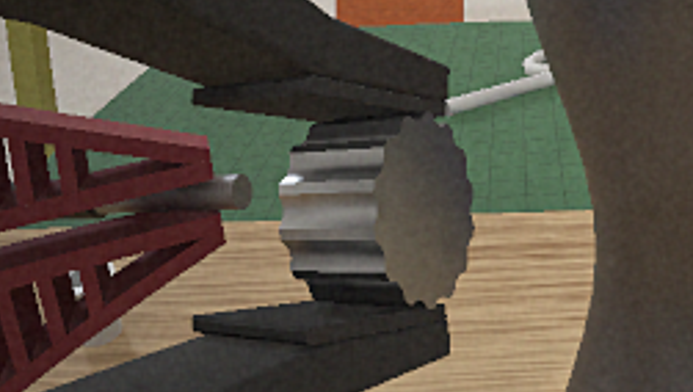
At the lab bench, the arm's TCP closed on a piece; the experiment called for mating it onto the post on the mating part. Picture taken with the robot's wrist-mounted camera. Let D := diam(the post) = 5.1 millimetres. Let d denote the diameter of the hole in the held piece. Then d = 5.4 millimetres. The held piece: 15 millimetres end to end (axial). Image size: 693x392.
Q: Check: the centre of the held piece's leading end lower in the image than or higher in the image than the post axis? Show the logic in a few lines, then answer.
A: Leading end at (336, 212), post at (242, 191)
Gap along the axis ≈ 21.9 mm
Pushed straight on, it lands at (221, 215)
Its miss has a component of 22.6 px down in the image
Scale that way ≈ 7.21 px/mm
Offset = 22.6 / 7.21 = 3.1 mm
Answer: Lower
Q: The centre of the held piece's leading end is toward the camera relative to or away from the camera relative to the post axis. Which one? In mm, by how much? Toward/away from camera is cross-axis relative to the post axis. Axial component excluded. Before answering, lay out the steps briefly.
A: Leading end at (336, 212), post at (242, 191)
Gap along the axis ≈ 21.9 mm
Pushed straight on, it lands at (221, 215)
Its miss has a component of 20.9 px toward the camera
Scale that way ≈ 4.33 px/mm
Offset = 20.9 / 4.33 = 4.8 mm
Answer: 4.8 mm toward
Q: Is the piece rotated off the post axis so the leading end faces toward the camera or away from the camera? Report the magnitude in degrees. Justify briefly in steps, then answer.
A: If it were straight, the piece would be seen about 54° from end-on
It's seen about 51° from end-on
Its back end leans 54 - 51 = 3° toward the camera, so its leading end points away from the camera
Answer: 3° away
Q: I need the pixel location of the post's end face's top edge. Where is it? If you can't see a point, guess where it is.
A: (241, 174)
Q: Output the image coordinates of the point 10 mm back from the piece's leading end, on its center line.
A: (394, 211)
